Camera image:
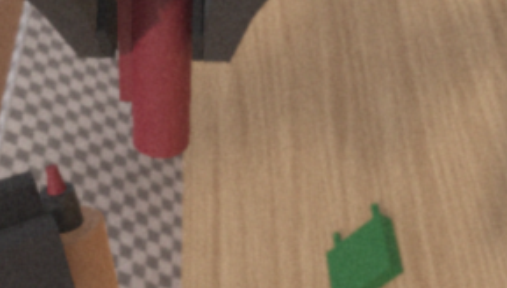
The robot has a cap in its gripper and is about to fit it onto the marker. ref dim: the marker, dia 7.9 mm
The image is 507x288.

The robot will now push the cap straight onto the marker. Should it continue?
No. Swing the cap's back end 8° to the left and 14° away from the viewer, pivoting on its leading end. Move the cap 2.2 cm to the left and 0.6 cm away from the viewer. Then guide it straight on.
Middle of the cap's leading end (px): (161, 141)
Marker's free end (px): (51, 166)
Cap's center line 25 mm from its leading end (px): (161, 30)
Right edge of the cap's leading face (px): (188, 138)
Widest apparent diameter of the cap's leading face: 57 px
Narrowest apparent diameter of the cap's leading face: 35 px
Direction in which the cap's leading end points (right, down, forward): [-0.01, 0.85, 0.52]
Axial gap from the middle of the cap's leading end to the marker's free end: 0.3 cm
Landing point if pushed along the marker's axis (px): (163, 154)
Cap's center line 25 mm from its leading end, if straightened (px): (137, 20)
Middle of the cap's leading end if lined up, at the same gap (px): (48, 154)
